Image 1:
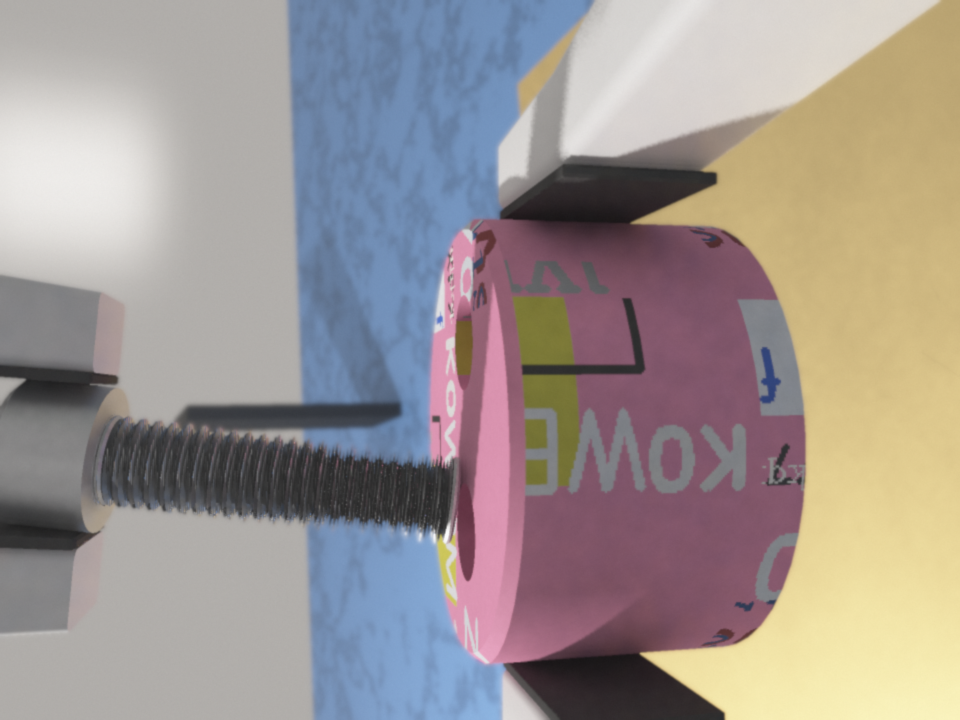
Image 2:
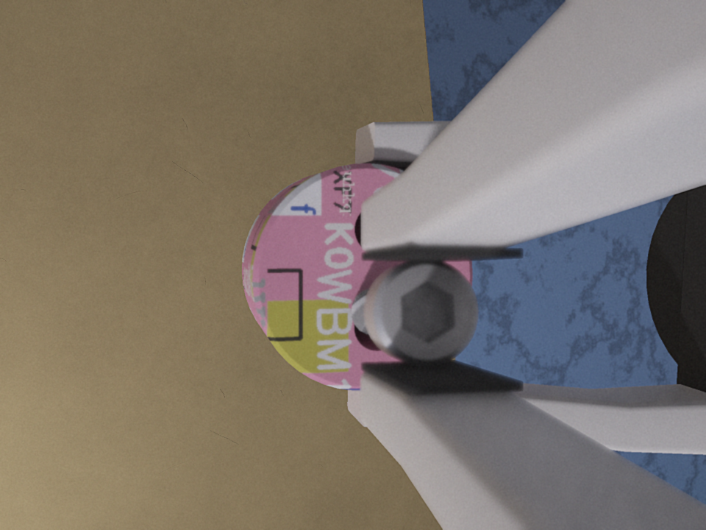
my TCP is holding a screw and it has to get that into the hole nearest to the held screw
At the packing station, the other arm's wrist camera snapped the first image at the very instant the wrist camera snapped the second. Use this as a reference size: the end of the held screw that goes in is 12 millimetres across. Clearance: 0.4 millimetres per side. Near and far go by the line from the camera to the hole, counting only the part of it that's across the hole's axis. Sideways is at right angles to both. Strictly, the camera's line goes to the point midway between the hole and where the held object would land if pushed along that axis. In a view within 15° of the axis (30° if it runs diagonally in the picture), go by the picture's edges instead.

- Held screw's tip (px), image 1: (455, 500)
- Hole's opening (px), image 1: (465, 531)
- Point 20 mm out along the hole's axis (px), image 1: (310, 538)
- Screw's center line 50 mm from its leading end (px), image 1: (67, 455)
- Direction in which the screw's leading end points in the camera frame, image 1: [0.99, 0.13, 0.09]
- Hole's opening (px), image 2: (378, 326)
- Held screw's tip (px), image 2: (373, 311)
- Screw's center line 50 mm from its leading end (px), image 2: (418, 311)
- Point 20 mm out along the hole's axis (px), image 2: (402, 340)
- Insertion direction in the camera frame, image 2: [-0.24, -0.07, 0.97]
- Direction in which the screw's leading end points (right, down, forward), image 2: [-0.14, 0.07, 0.99]
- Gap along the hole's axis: 1 mm
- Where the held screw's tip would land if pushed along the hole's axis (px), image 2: (372, 311)
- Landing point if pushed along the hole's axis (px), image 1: (463, 500)
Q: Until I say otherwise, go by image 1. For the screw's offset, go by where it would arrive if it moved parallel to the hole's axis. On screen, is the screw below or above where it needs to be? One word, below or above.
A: above
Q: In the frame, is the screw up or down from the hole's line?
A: It's up from the line in the frame.
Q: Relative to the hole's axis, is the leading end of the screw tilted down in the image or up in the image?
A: Down
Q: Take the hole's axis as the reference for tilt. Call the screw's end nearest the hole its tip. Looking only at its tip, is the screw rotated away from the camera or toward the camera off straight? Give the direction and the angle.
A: Toward the camera, 5°
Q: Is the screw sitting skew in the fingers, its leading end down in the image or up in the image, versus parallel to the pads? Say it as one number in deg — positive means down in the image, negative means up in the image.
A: +3
